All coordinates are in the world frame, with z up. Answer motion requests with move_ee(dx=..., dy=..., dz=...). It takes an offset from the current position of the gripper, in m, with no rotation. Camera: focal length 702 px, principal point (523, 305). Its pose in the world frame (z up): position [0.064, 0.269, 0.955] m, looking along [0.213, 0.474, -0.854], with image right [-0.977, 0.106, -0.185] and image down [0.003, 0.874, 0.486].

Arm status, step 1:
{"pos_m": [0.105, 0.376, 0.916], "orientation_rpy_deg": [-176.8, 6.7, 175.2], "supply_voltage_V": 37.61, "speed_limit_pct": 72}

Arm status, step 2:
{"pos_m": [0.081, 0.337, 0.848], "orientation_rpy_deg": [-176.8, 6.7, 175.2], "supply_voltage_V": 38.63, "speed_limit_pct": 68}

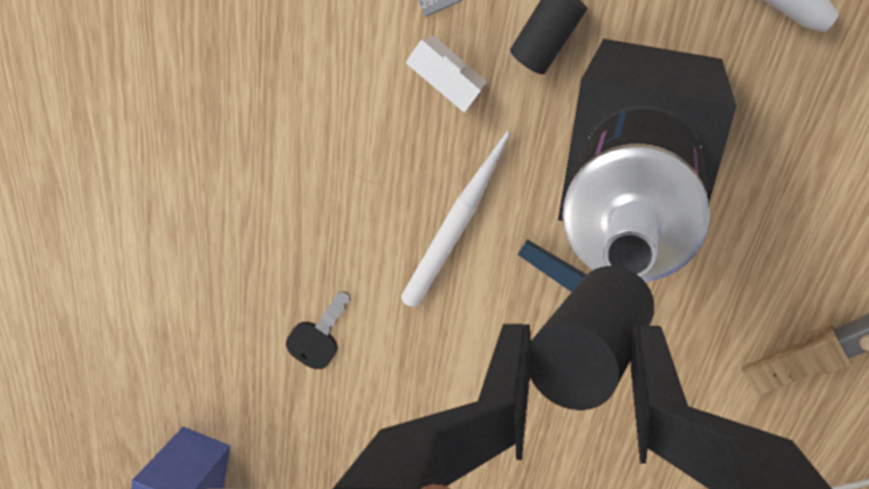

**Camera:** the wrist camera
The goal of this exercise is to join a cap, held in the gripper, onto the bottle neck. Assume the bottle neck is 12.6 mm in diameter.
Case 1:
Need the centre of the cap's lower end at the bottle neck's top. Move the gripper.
move_ee(dx=-0.002, dy=0.000, dz=-0.024)
